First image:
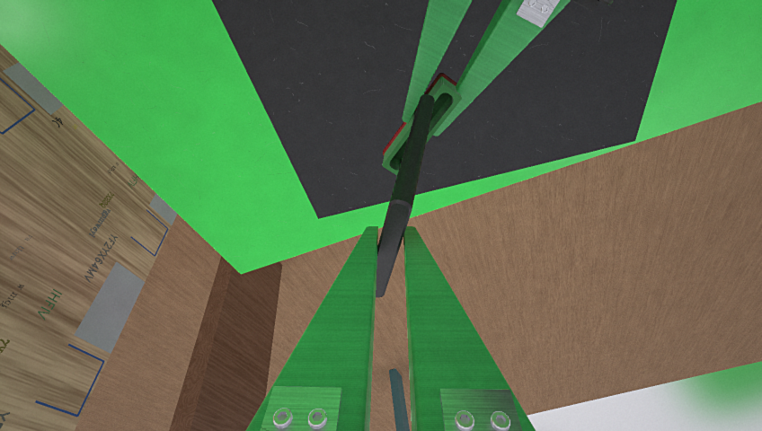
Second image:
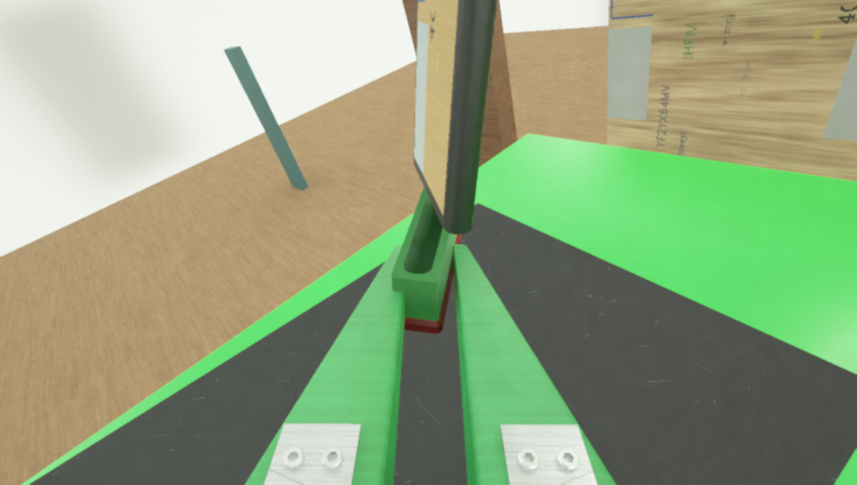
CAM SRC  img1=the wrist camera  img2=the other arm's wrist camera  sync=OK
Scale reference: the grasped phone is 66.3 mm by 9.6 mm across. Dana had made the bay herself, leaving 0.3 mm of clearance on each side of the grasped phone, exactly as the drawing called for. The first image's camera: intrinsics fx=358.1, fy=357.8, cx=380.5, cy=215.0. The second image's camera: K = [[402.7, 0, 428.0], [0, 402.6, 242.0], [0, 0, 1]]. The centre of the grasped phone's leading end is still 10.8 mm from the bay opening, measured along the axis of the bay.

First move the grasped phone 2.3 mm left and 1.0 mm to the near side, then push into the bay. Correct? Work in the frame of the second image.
No. Swing the grasped phone's back end 3.6° left and 7.8° to the near side, pivoting on its leading end. Twist it 21.7° clockwise, as seen from its back end. Then make that move, and slide it straight in.

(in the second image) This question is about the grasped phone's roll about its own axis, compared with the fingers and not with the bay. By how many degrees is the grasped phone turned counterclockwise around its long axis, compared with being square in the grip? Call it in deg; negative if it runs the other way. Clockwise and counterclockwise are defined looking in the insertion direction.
-11.7
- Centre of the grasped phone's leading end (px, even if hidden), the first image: (415, 140)
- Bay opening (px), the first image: (419, 134)
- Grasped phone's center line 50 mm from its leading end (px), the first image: (405, 181)
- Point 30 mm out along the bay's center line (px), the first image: (419, 152)
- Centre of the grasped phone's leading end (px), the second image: (438, 193)
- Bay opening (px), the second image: (432, 217)
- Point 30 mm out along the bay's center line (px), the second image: (431, 149)
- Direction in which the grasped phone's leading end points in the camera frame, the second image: [-0.04, 0.86, 0.52]
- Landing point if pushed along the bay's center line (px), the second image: (438, 216)
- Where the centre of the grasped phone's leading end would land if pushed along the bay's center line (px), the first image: (415, 134)
